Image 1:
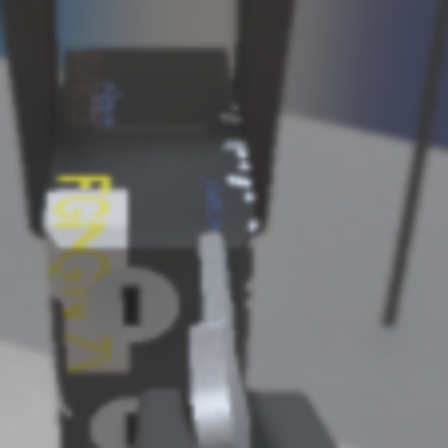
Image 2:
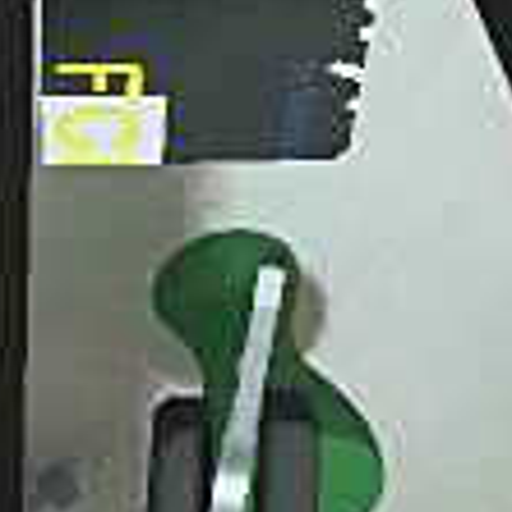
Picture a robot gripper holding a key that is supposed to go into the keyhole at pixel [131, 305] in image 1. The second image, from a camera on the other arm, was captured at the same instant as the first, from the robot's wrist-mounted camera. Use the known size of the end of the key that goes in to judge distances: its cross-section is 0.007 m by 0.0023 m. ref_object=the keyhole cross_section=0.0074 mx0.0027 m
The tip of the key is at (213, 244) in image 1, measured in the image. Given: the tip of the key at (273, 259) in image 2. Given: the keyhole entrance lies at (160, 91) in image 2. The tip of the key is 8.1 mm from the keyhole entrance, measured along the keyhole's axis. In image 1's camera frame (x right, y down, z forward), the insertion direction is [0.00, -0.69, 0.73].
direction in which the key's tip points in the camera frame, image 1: [0.02, -0.67, 0.74]
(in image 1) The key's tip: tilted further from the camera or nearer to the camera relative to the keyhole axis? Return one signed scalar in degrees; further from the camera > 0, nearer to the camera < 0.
1.2
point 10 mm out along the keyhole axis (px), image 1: (131, 350)
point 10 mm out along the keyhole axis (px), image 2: (155, 158)
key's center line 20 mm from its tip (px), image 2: (251, 376)
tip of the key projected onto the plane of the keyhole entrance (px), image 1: (210, 209)
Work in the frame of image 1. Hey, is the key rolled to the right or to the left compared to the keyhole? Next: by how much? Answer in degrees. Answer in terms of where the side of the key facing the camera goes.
left, 13.0 degrees
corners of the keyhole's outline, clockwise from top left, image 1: (121, 284), (141, 284), (141, 326), (122, 326)
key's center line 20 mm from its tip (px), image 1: (221, 339)
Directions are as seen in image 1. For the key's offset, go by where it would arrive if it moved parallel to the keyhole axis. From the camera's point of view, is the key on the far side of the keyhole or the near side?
The near side
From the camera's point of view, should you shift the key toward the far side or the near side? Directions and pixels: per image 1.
The far side
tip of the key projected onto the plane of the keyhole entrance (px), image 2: (282, 206)
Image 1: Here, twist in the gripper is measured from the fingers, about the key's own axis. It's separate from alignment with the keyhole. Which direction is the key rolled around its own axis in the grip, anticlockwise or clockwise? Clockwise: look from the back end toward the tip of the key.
anticlockwise
